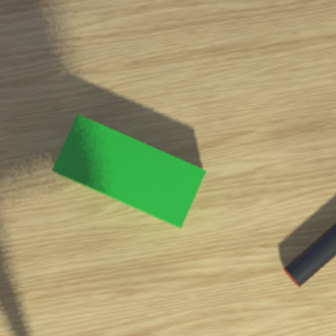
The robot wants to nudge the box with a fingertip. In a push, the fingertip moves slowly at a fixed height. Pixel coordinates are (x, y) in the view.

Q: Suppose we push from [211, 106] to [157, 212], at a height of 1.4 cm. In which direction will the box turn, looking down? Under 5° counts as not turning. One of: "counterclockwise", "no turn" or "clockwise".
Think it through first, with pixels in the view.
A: In the view, it goes mostly down.
The center of mass is at [130, 172].
The push's line passes right of the center of mass.
Pushing down, right of the center of mass, turns it clockwise.
Answer: clockwise
